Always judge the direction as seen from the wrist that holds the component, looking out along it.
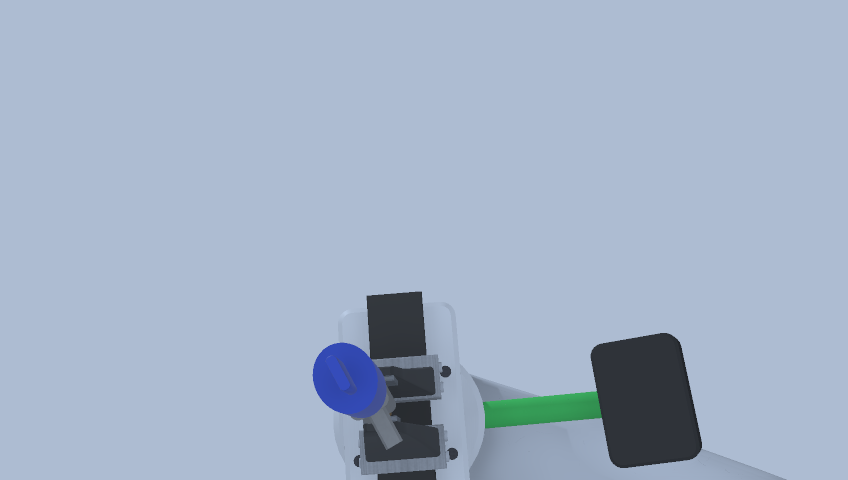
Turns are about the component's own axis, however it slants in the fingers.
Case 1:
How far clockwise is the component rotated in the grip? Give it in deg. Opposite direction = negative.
25

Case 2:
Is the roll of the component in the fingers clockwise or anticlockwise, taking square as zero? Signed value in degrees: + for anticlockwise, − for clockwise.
-25
